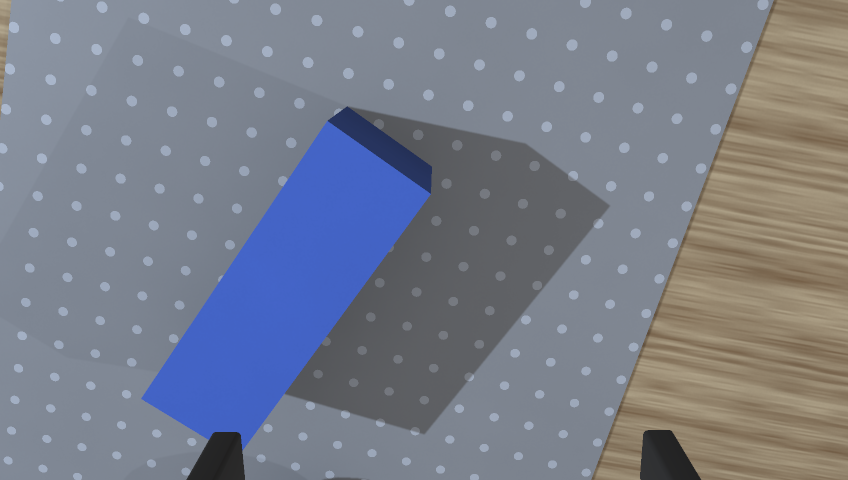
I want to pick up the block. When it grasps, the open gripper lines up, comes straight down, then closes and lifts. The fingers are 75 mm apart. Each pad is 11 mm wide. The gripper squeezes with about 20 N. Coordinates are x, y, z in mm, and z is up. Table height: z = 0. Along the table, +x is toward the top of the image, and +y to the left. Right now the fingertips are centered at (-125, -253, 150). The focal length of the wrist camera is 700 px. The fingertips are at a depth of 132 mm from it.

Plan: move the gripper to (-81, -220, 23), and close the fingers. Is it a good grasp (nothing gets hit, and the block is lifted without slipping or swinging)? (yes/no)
no

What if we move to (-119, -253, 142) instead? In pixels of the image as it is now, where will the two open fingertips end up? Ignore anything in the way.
(250, 408) and (633, 406)

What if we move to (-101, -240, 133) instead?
(194, 305) and (565, 301)
